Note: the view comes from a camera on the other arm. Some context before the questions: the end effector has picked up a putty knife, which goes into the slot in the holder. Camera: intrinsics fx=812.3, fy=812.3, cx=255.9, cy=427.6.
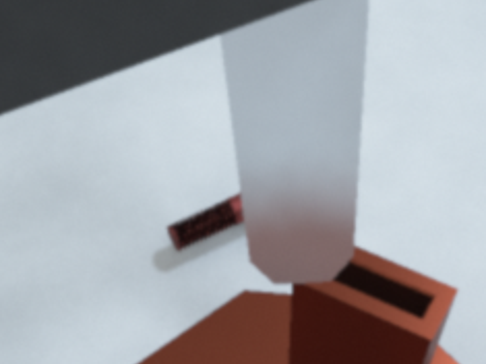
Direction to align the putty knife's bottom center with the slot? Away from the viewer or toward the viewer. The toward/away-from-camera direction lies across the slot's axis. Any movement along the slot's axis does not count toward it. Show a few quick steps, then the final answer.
Bottom at [302, 280], slot at [374, 283]
Gap along the axis ≈ 2.1 mm
Pushed straight in, it lands at [301, 287]
Its miss has a component of 11.9 px toward the viewer
Scale that way ≈ 4.52 px/mm
Offset = 11.9 / 4.52 = 2.6 mm
=> away
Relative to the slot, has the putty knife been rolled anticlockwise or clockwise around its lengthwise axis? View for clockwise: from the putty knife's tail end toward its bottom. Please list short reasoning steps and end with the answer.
Across its bottom, its midline runs from [274, 282] to [330, 278]
Matched to the slot, that would run from [277, 270] to [327, 290]
So it's rolled about 30° anticlockwise
=> anticlockwise
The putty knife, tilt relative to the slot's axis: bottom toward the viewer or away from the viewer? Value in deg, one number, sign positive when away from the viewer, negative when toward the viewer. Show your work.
Bottom at [302, 280]
50 mm back along its center line: [294, 52]
If it were straight, that would be at [316, 54]
The difference has a component of 0.3 px away from the viewer
At about 5.72 px/mm, that's 0.3 / 5.72 = 0.1 mm
Its tail end leans asin(0.1 / 50) = 0° that way
=> 0
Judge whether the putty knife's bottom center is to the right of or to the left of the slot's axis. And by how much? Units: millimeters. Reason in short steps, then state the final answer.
Bottom at [302, 280], slot at [374, 283]
Gap along the axis ≈ 2.1 mm
Pushed straight in, it lands at [301, 287]
Its miss has a component of 72.0 px to the left
Scale that way ≈ 5.41 px/mm
Offset = 72.0 / 5.41 = 13.3 mm
=> left, 13.3 mm
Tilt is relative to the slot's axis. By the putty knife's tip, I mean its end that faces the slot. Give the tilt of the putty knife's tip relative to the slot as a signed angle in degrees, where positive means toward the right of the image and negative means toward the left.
+3°
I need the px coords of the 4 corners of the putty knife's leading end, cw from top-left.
[274, 279], [330, 276], [330, 281], [274, 284]
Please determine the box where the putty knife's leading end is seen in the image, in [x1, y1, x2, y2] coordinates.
[274, 276, 330, 284]
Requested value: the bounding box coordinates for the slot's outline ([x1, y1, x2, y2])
[317, 251, 433, 317]
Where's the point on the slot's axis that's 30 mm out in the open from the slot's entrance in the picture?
[397, 170]
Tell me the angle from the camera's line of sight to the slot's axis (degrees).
35 degrees
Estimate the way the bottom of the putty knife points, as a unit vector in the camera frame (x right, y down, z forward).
[0.07, 0.42, 0.91]
